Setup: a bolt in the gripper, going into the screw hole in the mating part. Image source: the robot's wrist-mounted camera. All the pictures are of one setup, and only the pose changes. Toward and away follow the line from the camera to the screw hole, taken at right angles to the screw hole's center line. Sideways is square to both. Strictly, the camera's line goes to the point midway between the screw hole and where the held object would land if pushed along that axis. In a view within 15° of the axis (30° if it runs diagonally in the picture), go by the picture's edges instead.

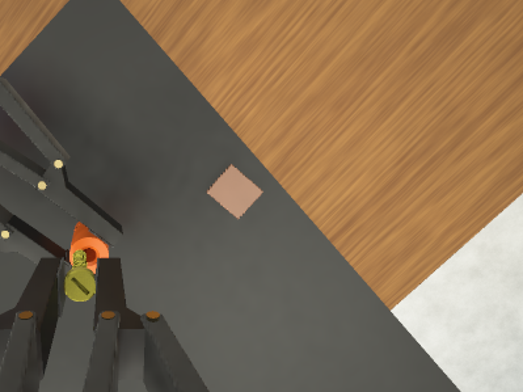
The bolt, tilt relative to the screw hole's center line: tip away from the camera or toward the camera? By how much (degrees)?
Away, 6 degrees
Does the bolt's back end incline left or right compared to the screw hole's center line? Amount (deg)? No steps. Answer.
Right, 2 degrees
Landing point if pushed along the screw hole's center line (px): [79, 255]

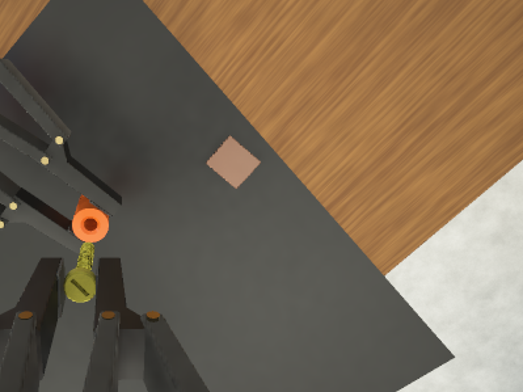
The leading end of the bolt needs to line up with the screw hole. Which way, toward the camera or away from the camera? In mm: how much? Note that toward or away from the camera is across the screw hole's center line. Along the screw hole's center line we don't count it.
Toward, 4.7 mm
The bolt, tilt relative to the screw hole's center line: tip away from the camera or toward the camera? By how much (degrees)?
Away, 4 degrees
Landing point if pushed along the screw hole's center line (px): [90, 232]

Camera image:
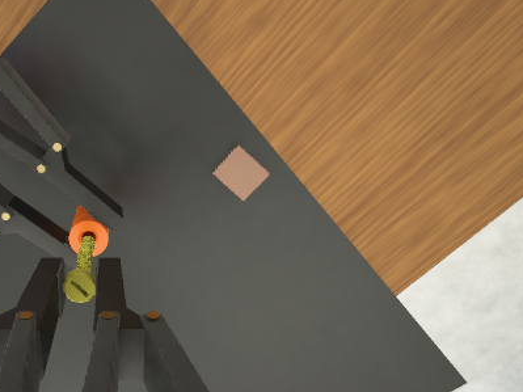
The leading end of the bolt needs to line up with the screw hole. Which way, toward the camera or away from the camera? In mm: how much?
0.0 mm
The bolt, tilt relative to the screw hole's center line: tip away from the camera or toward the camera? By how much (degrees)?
0 degrees
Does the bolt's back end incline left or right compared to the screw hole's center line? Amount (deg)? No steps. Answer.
0 degrees
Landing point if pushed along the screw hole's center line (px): [88, 239]

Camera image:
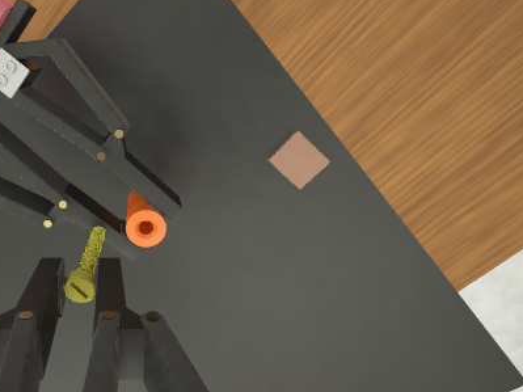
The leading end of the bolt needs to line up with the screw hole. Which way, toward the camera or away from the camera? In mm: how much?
Toward, 4.0 mm
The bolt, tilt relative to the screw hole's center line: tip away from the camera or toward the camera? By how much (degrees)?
Toward, 5 degrees
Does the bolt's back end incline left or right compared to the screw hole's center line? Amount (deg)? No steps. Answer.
Left, 4 degrees
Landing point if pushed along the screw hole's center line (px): [99, 231]

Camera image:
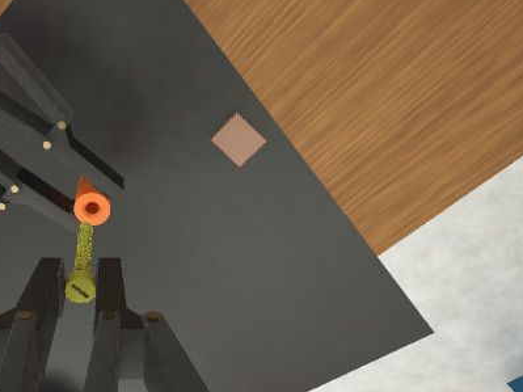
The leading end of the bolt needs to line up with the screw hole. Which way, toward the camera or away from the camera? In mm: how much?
Away, 2.3 mm
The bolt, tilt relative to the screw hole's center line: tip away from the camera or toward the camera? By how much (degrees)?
Toward, 2 degrees
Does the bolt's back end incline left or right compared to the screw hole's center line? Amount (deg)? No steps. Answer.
Right, 1 degree
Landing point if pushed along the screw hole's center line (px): [89, 205]

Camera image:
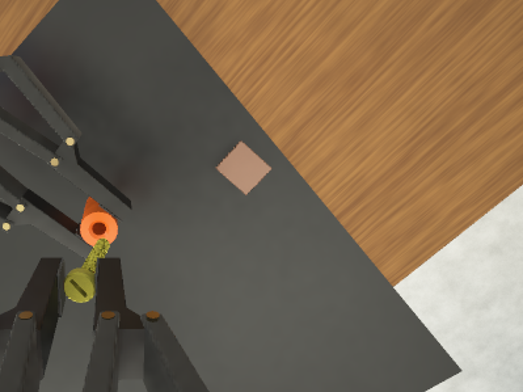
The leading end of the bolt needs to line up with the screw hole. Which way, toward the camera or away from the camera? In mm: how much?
Toward, 2.1 mm
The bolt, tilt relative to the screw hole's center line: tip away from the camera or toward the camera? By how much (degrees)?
0 degrees
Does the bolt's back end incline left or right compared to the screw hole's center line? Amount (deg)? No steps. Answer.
Left, 10 degrees
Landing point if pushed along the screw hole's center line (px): [104, 233]

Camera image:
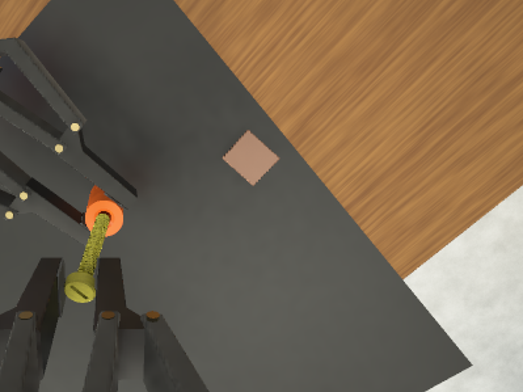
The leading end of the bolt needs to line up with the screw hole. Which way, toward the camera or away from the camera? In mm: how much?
Away, 5.4 mm
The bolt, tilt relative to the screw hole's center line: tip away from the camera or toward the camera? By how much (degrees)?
Toward, 19 degrees
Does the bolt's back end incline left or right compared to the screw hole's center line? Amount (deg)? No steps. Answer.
Left, 8 degrees
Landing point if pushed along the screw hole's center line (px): [103, 210]

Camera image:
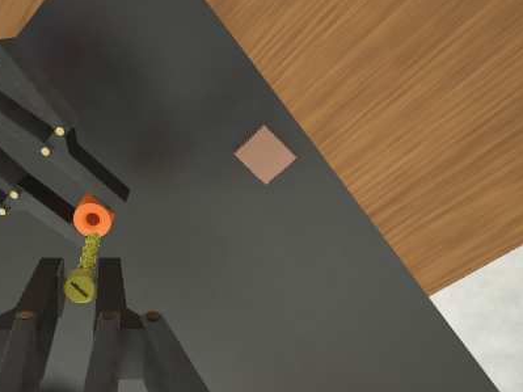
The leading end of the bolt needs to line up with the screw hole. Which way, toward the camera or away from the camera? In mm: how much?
Toward, 1.7 mm
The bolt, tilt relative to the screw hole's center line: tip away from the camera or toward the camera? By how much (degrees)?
Away, 6 degrees
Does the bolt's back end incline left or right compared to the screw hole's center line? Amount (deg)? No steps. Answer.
Right, 4 degrees
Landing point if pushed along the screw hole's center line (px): [98, 226]
